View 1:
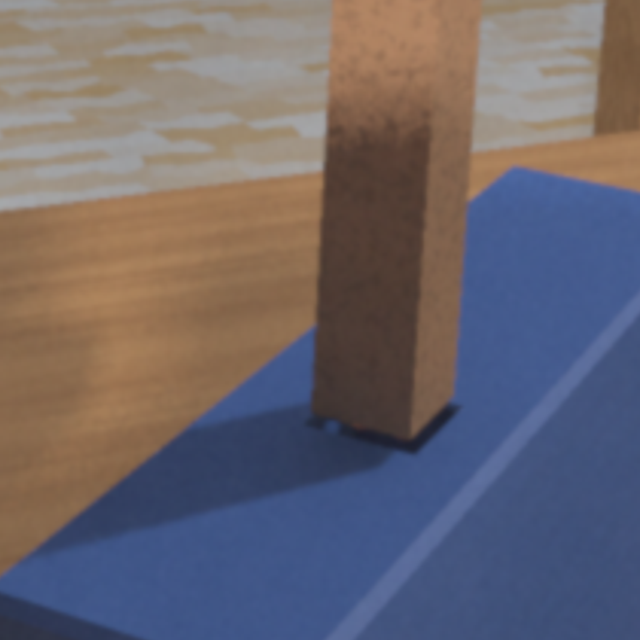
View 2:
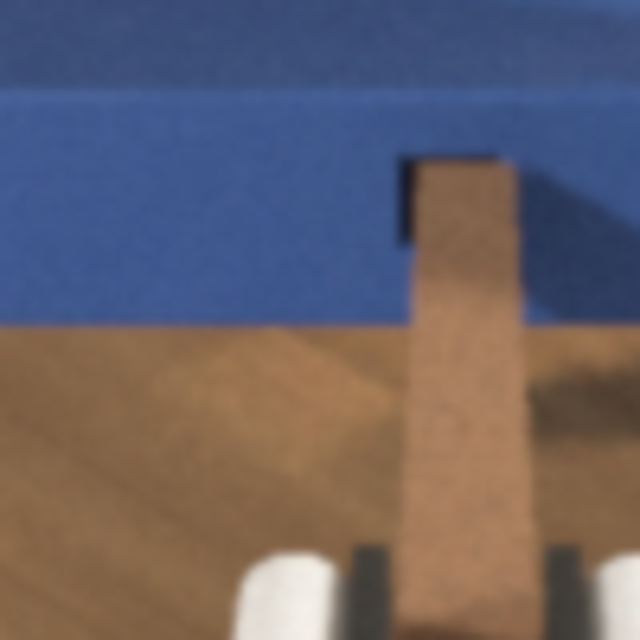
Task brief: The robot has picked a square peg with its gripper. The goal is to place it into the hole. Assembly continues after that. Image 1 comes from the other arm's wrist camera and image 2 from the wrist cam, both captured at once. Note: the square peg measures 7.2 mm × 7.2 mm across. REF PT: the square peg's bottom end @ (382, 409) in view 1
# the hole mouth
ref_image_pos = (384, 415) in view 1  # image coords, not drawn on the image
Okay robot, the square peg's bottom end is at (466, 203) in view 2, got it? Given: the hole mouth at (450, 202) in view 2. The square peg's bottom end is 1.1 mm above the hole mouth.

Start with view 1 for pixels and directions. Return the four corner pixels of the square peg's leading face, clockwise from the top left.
(318, 417), (359, 380), (445, 402), (406, 440)
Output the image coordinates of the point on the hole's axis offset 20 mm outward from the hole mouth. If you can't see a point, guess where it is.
(402, 136)
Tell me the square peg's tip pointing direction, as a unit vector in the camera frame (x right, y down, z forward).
[-0.05, 0.96, 0.26]
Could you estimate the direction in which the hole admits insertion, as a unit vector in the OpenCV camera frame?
[-0.05, 0.96, 0.26]
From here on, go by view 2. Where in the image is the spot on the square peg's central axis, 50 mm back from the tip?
(467, 570)
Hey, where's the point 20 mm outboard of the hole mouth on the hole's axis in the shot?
(448, 321)
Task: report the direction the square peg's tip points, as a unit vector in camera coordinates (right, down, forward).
[0.02, -0.40, 0.92]
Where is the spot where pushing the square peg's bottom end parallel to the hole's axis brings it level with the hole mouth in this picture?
(466, 198)
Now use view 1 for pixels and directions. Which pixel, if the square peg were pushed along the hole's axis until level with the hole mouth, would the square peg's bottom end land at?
(381, 424)
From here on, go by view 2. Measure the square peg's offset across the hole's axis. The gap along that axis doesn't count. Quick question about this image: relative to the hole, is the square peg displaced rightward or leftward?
It's displaced rightward.
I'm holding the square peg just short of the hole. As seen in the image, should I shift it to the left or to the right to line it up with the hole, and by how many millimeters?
To the left, 1 mm
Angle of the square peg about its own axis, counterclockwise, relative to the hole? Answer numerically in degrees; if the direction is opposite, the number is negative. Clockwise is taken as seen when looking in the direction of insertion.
0.0
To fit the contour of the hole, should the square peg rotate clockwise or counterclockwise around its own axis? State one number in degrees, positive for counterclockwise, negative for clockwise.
0.0
